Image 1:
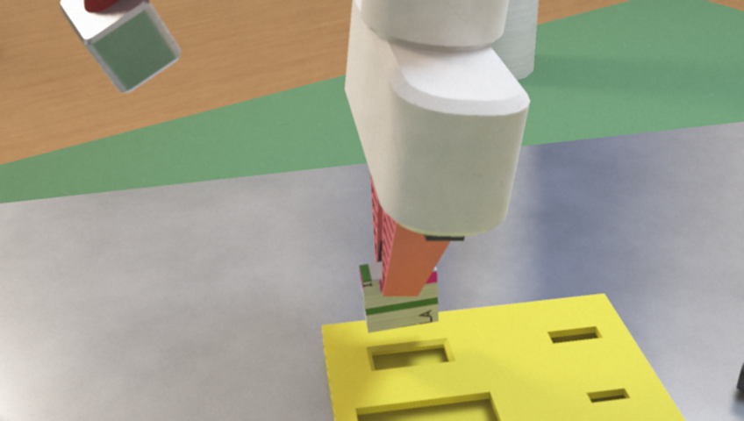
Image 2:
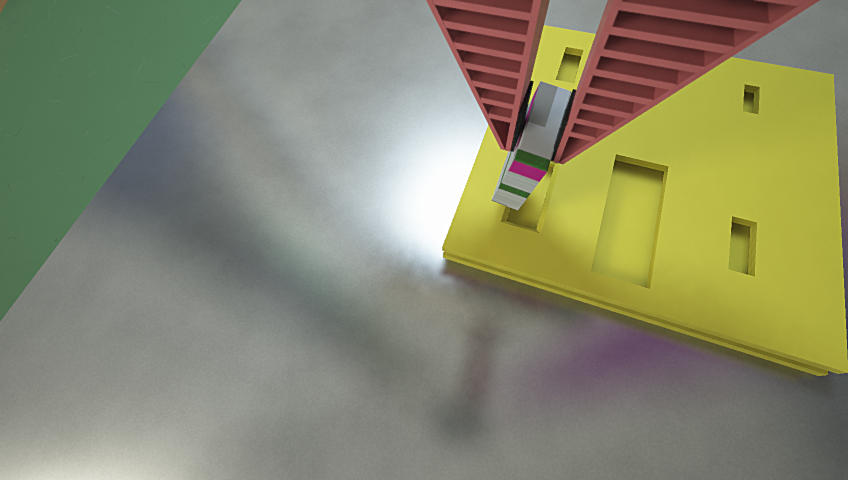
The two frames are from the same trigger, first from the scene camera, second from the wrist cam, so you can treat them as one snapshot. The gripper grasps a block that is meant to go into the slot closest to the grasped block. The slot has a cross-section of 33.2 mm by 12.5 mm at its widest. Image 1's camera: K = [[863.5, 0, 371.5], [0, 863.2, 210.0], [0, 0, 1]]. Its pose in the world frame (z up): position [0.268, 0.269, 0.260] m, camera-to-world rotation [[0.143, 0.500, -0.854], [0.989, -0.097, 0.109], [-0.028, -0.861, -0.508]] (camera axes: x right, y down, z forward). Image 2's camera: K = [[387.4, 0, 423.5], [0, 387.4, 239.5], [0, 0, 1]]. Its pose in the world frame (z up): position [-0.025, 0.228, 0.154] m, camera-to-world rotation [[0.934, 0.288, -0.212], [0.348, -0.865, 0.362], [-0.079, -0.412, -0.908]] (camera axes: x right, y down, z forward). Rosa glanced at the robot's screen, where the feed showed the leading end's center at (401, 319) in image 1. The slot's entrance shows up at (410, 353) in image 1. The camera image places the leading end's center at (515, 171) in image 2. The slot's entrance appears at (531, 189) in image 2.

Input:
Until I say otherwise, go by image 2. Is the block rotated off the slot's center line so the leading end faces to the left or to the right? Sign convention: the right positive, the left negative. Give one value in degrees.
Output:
-9

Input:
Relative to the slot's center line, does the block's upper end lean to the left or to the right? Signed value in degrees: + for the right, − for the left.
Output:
9

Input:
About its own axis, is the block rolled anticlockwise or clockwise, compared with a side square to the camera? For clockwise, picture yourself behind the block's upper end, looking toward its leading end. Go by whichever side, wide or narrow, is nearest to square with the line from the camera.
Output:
anticlockwise

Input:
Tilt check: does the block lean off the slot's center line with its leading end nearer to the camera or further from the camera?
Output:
further

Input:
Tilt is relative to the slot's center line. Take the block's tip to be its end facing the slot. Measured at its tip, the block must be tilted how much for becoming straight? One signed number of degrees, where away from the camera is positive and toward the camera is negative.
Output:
-4°

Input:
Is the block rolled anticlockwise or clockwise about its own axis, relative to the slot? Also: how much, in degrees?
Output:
0 degrees
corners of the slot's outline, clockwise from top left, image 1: (370, 349), (444, 340), (450, 358), (375, 367)
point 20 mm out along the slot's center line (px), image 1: (410, 317)
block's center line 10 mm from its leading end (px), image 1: (400, 303)
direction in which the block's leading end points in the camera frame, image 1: [0.07, 0.76, 0.65]
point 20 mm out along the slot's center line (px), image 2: (541, 161)
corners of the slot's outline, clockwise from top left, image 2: (527, 155), (555, 162), (537, 227), (506, 219)
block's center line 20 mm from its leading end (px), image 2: (531, 144)
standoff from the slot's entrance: 13.4 mm
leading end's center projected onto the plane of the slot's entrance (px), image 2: (511, 189)
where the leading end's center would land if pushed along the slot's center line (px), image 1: (401, 342)

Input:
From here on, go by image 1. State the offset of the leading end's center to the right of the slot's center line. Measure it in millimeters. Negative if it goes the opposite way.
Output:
-3.8

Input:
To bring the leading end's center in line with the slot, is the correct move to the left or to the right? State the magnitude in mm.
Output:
3.8 mm right

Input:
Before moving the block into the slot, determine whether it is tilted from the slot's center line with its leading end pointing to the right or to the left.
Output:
right

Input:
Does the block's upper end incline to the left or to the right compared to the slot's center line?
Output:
left
